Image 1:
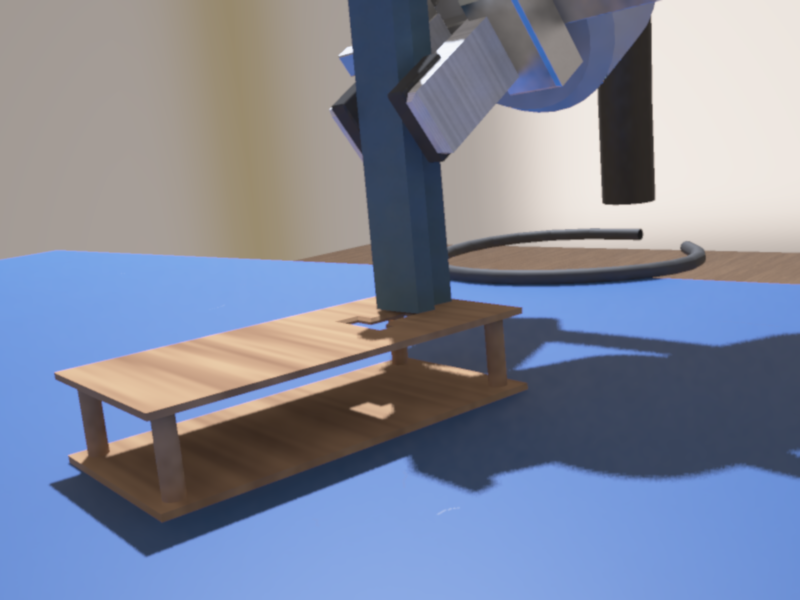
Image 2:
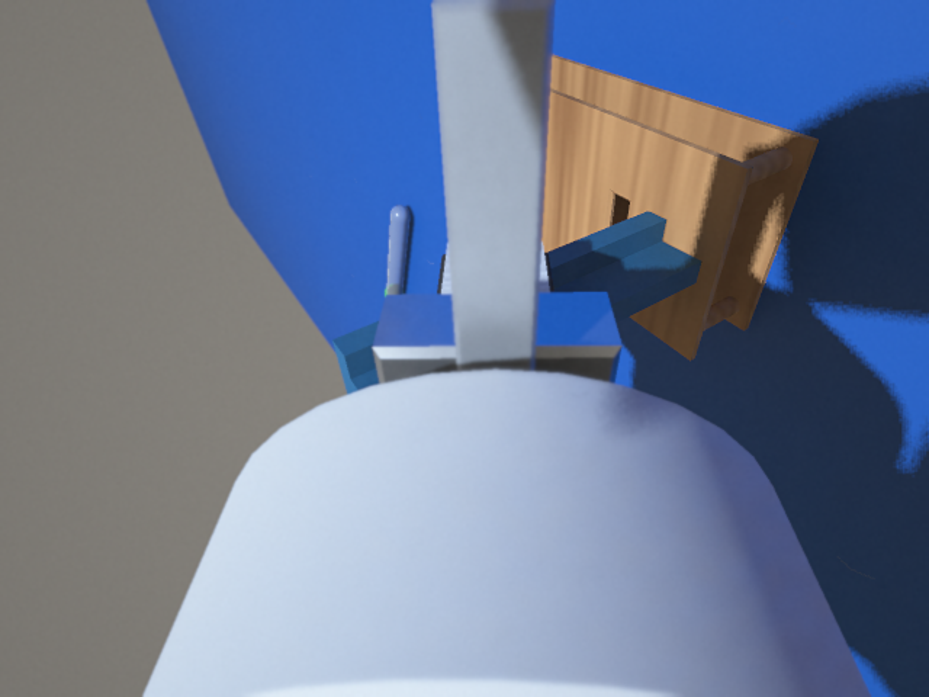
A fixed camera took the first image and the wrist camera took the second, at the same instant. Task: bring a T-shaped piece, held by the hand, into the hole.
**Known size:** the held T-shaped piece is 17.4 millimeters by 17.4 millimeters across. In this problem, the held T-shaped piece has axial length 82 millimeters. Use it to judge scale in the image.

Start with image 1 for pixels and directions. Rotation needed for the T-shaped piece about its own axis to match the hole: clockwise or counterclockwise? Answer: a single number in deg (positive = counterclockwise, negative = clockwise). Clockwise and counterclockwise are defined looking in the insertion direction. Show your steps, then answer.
Across its leading end, its midline runs from (397, 311) to (444, 300)
Matched to the hole, that would run from (396, 311) to (445, 300)
So it's rolled about 1° counterclockwise
Answer: -1
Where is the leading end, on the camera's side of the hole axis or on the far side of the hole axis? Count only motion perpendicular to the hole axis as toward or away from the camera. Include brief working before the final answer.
Image 1: leading end at (421, 305), hole at (386, 318)
Image 2: leading end at (669, 256), hole at (630, 237)
Let g be the gap along the axis, d the offset away from image 1's camera, and s the offset to the right in image 1
s ≈ 9.7 mm
In image 1 it looks 2.3 mm out along the axis: 0.98 g + 0.2 d = 2.3
In image 2 it looks -6.6 mm out along the axis: 0.77 g - 0.63 d - 0.11 s = -6.6
Solving: g = 0.4 mm, d = 9.3 mm
Answer: Far side
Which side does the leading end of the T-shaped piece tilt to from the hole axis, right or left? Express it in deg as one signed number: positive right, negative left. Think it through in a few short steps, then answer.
Leading end at (421, 305)
50 mm back along its center line: (405, 120)
If it were straight, that would be at (404, 120)
The difference has a component of 0.8 px right
At about 3.79 px/mm, that's 0.8 / 3.79 = 0.2 mm
Its tail end leans asin(0.2 / 50) = 0° that way
Answer: 0
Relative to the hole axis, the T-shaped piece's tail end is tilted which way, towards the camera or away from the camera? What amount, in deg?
Away, 2°
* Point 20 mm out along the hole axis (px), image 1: (378, 242)
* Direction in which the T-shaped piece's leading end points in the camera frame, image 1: [0.09, 0.99, 0.15]
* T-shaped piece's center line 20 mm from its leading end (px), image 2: (608, 284)
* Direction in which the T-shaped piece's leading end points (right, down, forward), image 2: [0.84, -0.39, 0.38]
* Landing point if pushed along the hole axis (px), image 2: (670, 256)
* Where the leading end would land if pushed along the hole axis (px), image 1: (421, 307)
